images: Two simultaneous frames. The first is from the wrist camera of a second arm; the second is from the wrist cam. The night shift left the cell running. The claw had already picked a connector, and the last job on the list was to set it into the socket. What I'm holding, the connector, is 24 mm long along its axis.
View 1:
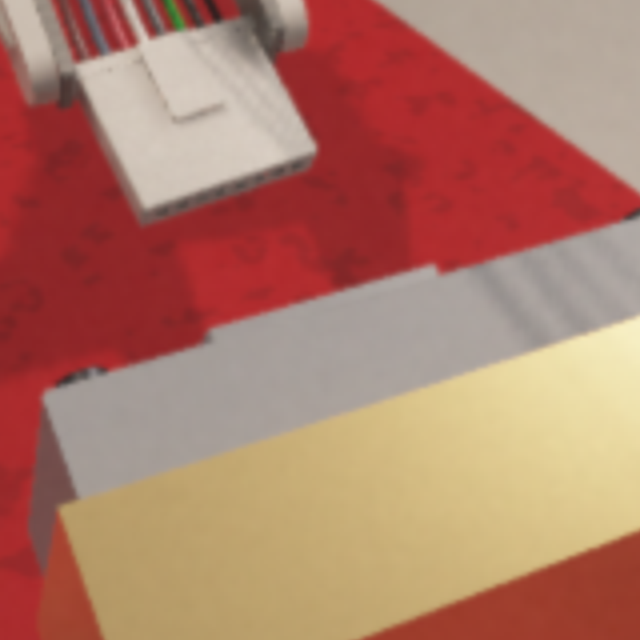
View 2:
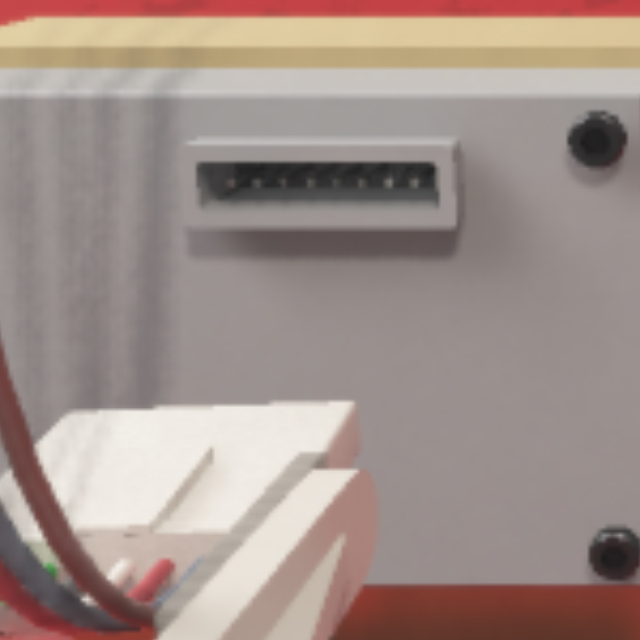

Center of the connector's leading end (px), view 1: [230, 188]
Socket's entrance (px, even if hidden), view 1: [317, 310]
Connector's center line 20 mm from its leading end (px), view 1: [170, 72]
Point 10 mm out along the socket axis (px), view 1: [289, 240]
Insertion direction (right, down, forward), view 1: [0.38, 0.90, -0.22]
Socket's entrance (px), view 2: [317, 187]
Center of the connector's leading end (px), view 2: [217, 430]
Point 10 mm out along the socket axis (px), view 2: [280, 212]
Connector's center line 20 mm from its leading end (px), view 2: [127, 543]
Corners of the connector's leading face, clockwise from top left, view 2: [68, 410], [357, 399], [362, 450], [76, 462]
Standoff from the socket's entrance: 26 mm
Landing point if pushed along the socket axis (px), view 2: [322, 330]
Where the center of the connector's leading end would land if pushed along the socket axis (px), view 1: [297, 355]

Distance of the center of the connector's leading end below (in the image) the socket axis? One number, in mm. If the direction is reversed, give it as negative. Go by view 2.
17

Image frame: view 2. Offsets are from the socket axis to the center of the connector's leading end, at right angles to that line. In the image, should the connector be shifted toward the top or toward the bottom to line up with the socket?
Toward the top

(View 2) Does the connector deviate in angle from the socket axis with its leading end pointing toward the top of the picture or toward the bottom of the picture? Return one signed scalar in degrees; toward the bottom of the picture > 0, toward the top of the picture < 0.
-2

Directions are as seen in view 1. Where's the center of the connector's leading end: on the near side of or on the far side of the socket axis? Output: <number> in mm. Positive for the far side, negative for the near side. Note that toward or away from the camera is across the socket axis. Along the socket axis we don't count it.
17

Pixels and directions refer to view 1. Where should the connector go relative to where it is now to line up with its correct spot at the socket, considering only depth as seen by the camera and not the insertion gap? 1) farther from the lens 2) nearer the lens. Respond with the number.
2
